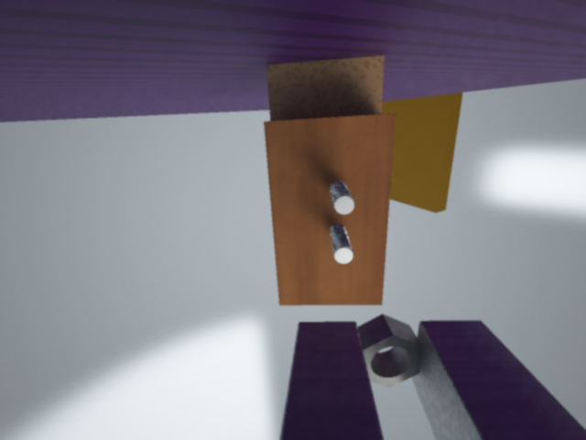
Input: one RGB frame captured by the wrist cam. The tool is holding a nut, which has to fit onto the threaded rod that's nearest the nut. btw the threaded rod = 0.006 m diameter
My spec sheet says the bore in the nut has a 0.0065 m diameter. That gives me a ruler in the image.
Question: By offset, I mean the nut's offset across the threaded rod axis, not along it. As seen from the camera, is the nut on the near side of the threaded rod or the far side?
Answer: near
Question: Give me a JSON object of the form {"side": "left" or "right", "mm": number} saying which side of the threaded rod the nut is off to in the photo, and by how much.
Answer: {"side": "right", "mm": 2.9}
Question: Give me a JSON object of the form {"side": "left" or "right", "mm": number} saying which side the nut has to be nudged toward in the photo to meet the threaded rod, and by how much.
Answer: {"side": "left", "mm": 2.9}
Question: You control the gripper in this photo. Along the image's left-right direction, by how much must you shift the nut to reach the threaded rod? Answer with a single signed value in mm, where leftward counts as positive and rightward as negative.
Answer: +2.9 mm
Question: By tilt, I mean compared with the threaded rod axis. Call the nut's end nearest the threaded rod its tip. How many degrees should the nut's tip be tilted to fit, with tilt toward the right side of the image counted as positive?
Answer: 5°
